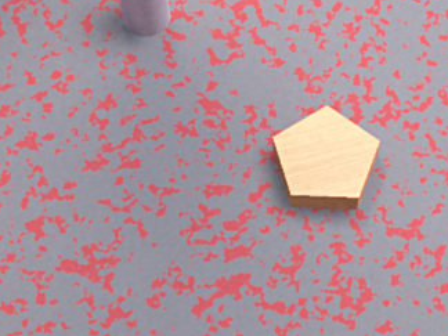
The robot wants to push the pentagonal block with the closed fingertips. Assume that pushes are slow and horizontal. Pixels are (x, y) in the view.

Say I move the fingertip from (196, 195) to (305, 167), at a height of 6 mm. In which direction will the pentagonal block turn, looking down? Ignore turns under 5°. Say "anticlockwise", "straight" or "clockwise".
straight
